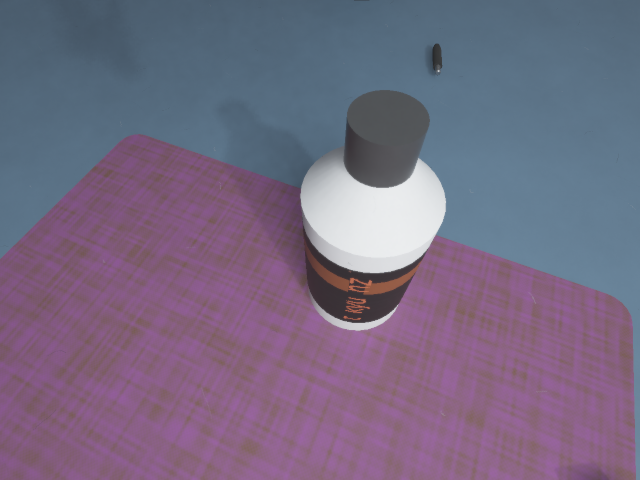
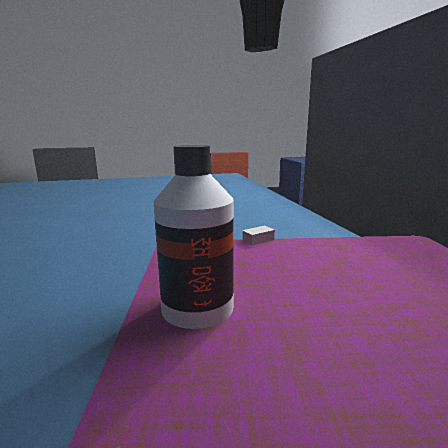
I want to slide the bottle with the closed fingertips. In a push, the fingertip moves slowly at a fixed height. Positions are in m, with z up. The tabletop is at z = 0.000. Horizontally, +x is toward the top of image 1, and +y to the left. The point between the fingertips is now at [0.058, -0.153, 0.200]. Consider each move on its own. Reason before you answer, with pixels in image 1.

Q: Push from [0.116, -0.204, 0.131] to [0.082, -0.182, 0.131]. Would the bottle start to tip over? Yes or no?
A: Center of mass: [363, 241]
Path: [382, 87] to [328, 149]
The push is 0.131 m up, and the edge of the base is 0.032 m past the center of mass.
Tipping takes table friction over about 0.2, and most tables have more.
Answer: Yes

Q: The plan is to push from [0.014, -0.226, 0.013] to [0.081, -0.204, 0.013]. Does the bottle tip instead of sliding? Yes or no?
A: Center of mass: [363, 241]
Path: [406, 400] to [360, 285]
The push is 0.013 m up, and the edge of the base is 0.032 m past the center of mass.
Tipping takes table friction over about 2.5, and most tables have less.
Answer: No
